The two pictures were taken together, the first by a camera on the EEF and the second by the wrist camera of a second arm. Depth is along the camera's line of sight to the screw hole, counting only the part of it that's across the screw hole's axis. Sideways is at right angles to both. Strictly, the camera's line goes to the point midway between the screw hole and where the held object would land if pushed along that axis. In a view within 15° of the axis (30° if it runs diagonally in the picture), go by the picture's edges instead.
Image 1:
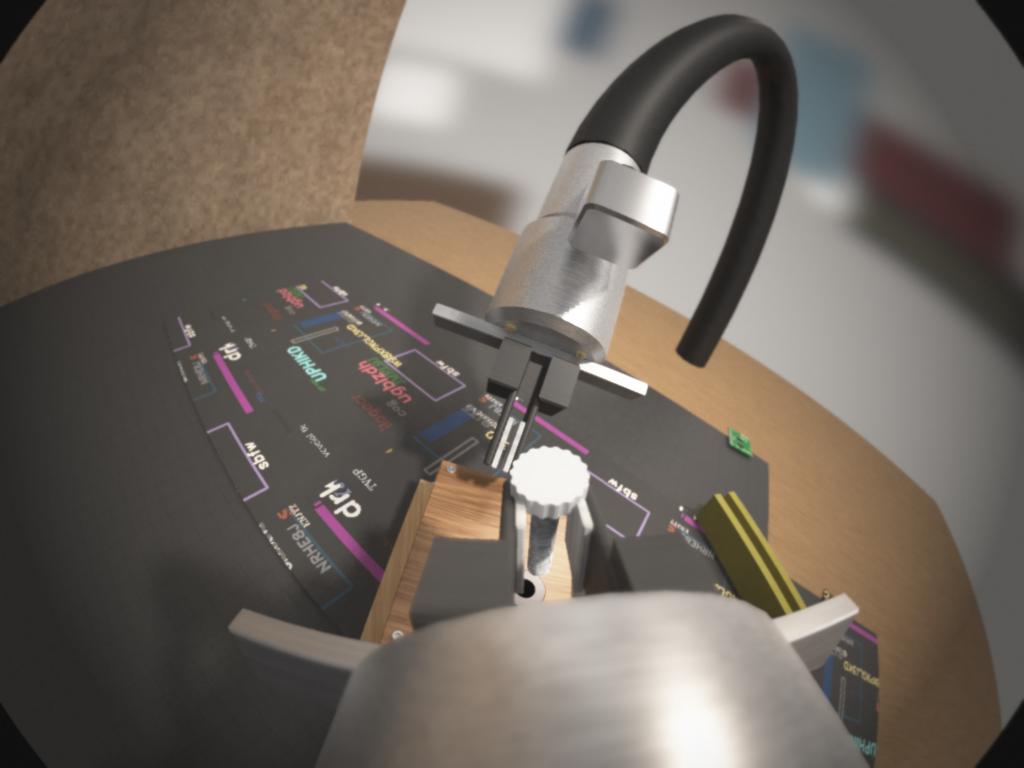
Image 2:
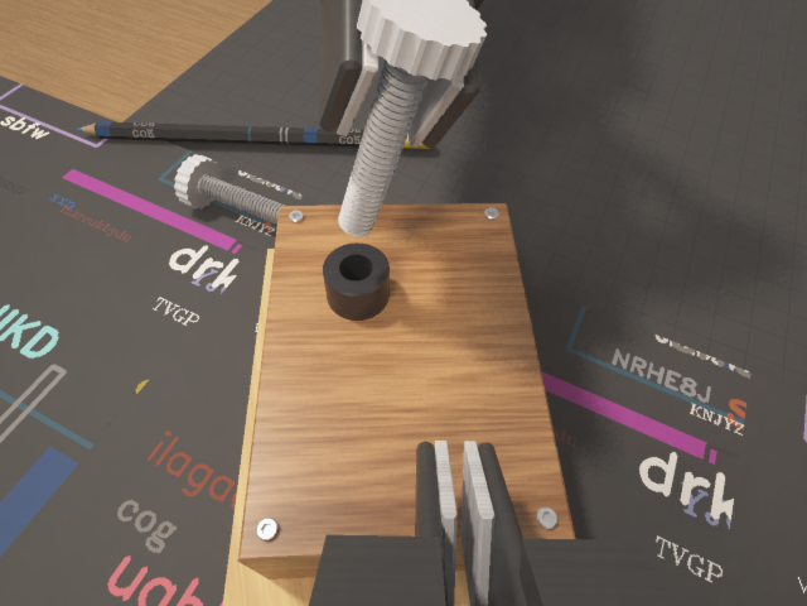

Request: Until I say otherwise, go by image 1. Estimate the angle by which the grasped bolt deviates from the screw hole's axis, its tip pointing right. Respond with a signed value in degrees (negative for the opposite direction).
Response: 13.3

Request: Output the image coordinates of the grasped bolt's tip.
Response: (538, 567)

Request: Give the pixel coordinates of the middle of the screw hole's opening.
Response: (524, 588)

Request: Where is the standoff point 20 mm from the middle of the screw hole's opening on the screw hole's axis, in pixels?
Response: (543, 564)

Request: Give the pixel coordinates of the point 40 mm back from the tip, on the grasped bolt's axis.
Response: (547, 493)

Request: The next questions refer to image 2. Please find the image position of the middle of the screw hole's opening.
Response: (356, 267)

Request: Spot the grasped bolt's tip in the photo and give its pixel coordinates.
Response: (355, 224)

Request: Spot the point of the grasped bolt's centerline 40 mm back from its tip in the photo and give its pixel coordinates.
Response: (412, 55)

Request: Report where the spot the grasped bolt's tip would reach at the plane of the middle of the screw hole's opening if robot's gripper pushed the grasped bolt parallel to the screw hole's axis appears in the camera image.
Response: (358, 269)

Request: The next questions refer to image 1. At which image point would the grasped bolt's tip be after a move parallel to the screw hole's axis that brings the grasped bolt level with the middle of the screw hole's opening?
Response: (523, 586)
